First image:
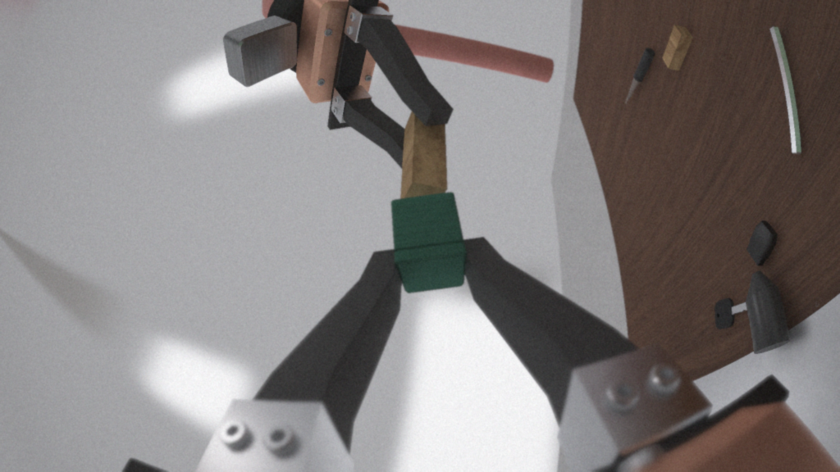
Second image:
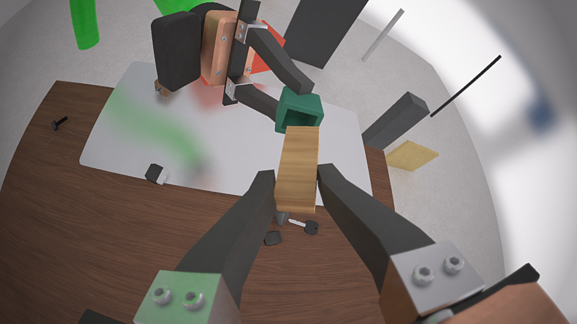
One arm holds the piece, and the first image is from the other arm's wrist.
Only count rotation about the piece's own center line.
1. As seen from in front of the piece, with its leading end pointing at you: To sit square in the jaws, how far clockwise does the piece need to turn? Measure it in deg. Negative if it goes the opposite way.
-1
